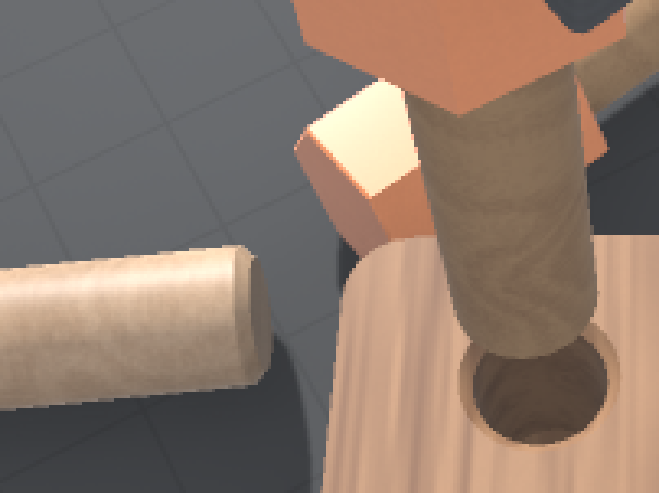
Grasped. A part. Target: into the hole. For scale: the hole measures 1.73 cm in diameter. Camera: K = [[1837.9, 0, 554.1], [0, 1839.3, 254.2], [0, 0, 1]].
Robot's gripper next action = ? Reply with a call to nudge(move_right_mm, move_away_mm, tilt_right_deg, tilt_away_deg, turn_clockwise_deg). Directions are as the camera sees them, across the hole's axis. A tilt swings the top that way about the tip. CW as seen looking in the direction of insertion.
nudge(0.1, 0.0, 0, 0, 0)
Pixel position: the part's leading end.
(525, 294)
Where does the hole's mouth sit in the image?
(539, 377)
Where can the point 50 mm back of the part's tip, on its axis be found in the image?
(479, 24)
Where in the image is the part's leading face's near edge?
(535, 357)
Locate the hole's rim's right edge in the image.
(606, 366)
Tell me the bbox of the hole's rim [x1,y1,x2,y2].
[471, 318, 606, 438]
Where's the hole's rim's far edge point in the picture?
(529, 319)
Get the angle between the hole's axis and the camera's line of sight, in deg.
27.9 degrees
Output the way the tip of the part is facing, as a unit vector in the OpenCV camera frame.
[0.07, 0.52, 0.85]
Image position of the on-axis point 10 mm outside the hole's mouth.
(533, 339)
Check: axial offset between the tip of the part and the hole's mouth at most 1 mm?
no
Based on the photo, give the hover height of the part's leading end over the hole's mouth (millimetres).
21.1 mm
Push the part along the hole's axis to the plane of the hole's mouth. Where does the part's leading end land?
(538, 378)
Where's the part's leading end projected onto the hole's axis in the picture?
(525, 293)
